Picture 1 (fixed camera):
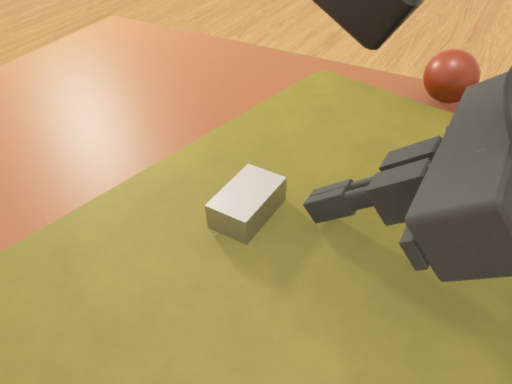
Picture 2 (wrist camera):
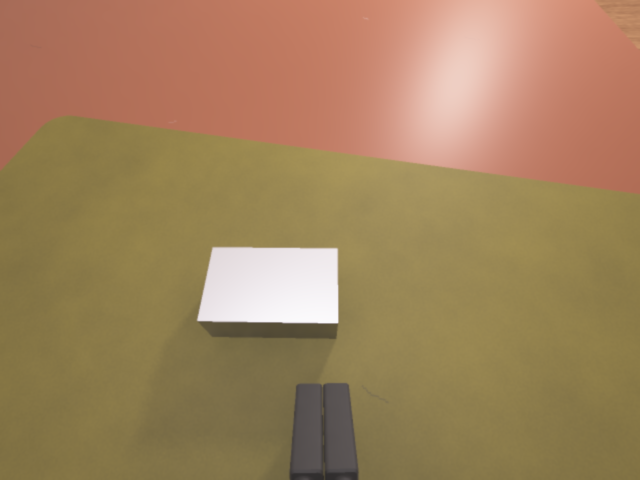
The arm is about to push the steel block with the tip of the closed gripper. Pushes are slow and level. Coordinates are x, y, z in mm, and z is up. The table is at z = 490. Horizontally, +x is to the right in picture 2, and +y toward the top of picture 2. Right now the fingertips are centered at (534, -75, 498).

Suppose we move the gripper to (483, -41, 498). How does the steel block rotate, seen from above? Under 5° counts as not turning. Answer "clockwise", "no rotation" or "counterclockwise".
clockwise

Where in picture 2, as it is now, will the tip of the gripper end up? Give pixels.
(185, 301)

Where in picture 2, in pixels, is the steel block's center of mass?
(274, 293)
